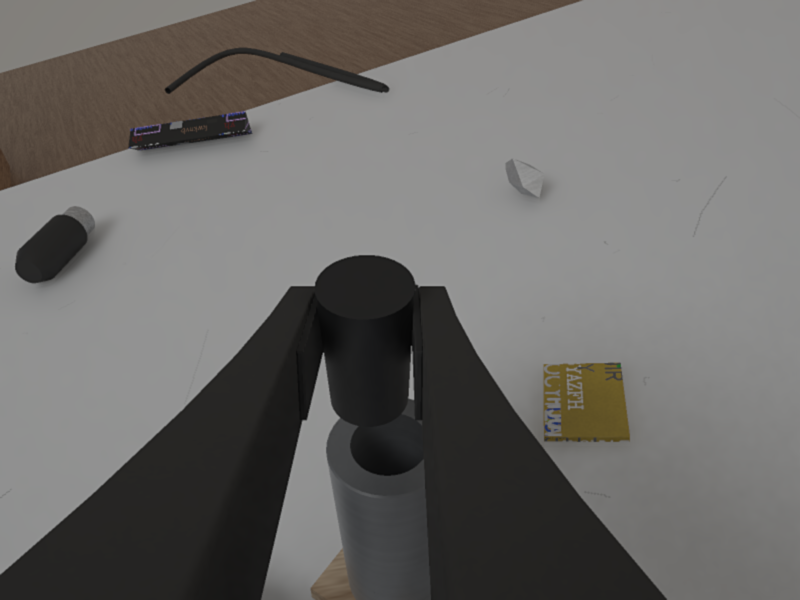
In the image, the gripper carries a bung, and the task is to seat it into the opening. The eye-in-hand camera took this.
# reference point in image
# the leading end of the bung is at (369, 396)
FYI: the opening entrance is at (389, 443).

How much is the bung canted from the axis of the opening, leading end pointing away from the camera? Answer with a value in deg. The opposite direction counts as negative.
1

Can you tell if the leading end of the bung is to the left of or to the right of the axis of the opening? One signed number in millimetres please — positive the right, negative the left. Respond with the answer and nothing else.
-3

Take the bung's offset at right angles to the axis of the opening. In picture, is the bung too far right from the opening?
No

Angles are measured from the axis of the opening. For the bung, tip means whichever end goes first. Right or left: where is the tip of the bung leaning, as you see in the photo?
left

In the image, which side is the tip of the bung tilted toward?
Left

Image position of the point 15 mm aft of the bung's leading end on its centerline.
(367, 339)

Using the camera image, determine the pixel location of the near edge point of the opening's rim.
(392, 475)

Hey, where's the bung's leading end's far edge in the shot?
(367, 367)

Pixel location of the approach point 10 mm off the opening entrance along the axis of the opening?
(386, 411)

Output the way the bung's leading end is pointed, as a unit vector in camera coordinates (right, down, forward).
[0.00, 0.75, 0.66]

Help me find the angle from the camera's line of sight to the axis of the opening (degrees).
38°

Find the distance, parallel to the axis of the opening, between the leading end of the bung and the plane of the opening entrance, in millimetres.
16 mm

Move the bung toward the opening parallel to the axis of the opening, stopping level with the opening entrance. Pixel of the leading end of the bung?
(375, 447)

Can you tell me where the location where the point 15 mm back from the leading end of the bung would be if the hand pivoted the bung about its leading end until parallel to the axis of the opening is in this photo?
(363, 339)
